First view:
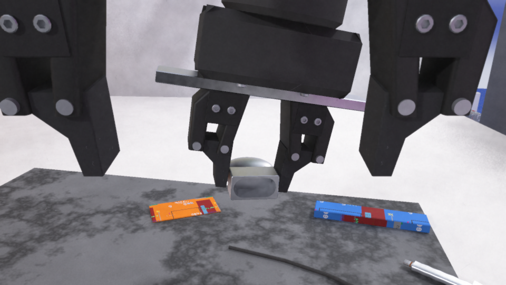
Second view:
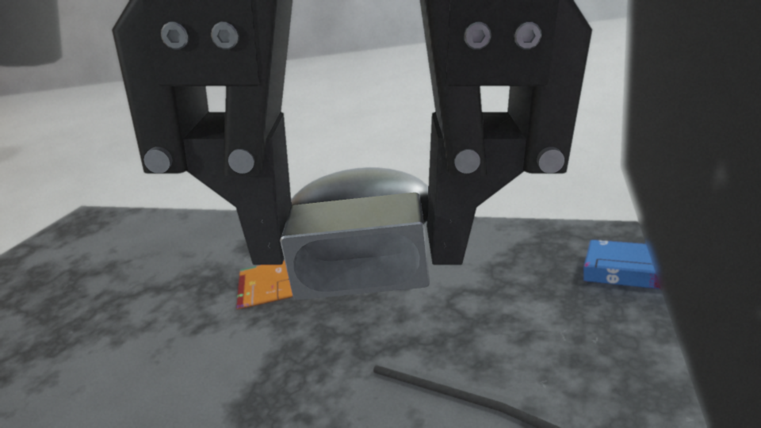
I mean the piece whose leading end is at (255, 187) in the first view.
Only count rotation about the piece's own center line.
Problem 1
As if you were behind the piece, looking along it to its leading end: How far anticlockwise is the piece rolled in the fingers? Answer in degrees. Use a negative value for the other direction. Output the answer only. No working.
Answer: -7

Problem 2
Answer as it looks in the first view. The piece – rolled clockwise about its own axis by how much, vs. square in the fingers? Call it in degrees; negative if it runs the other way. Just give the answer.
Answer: -7

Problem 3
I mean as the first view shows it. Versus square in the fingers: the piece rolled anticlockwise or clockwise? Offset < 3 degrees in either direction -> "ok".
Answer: anticlockwise

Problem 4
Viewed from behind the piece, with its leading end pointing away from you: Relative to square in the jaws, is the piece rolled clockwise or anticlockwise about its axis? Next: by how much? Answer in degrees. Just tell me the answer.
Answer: clockwise, 7 degrees
